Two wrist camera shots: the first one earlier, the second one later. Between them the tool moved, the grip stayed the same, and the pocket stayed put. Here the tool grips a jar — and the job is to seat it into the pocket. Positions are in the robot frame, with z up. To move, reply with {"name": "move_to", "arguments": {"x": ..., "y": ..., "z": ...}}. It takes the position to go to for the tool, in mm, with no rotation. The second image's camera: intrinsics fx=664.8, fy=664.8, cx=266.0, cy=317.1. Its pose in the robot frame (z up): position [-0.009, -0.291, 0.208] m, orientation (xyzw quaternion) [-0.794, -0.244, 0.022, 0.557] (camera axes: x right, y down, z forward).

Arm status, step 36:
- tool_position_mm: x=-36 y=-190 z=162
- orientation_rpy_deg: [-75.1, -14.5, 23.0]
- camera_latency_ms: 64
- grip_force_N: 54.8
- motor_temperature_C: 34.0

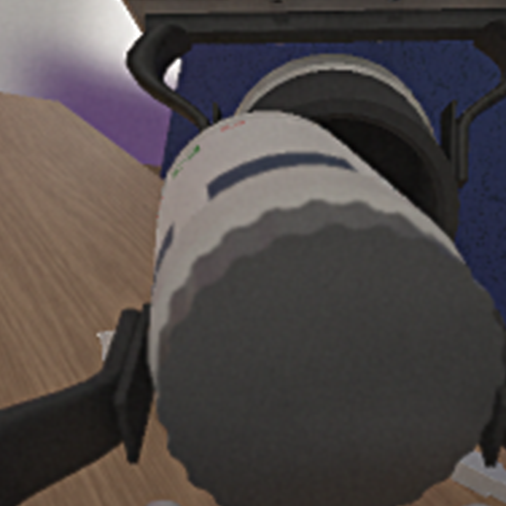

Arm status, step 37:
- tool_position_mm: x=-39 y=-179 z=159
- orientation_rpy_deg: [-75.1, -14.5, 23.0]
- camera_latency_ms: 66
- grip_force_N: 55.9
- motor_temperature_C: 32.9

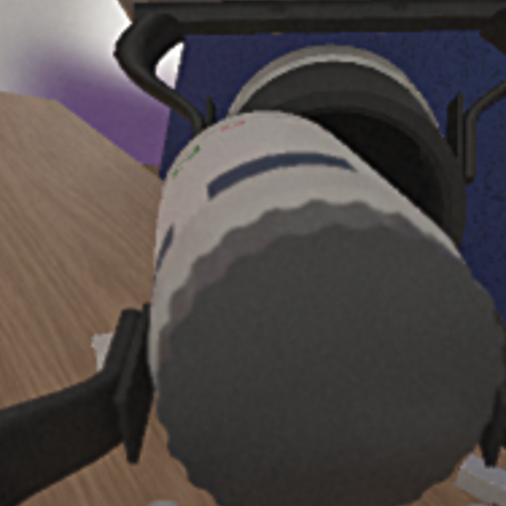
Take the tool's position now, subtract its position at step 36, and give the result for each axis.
x=-3 y=11 z=-3
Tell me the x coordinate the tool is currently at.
-39 mm
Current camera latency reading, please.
66 ms
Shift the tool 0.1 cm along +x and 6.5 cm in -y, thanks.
{"name": "move_to", "arguments": {"x": -38, "y": -244, "z": 159}}
